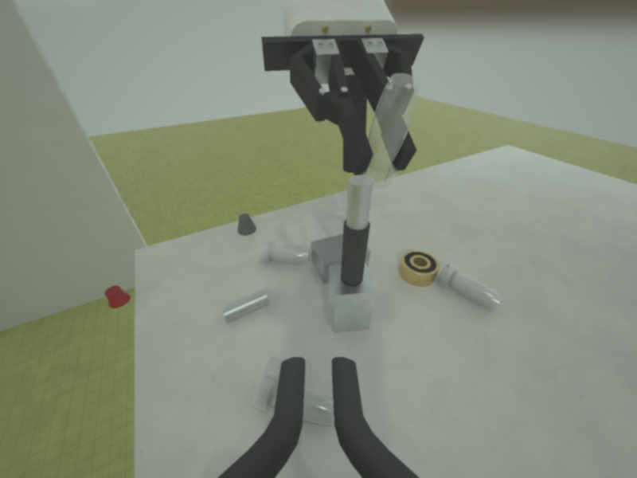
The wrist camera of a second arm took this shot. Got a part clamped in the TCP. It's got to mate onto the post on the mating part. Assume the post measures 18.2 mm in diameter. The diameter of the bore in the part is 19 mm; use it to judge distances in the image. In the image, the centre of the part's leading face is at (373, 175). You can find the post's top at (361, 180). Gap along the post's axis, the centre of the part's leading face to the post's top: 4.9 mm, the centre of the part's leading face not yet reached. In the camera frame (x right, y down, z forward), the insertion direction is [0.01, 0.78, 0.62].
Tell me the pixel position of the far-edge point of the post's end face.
(361, 175)
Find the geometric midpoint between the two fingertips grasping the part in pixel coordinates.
(384, 163)
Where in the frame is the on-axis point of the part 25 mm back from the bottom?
(383, 145)
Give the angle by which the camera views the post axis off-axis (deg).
64 deg
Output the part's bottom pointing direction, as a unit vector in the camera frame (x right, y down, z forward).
[-0.09, 0.57, 0.82]
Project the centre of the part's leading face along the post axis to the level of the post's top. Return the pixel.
(372, 182)
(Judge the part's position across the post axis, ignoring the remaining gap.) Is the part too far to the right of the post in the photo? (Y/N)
Y
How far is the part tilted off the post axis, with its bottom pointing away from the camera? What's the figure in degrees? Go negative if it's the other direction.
15
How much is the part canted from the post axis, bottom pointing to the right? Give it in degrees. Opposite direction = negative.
-9
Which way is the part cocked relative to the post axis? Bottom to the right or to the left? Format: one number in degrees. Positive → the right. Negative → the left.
-9
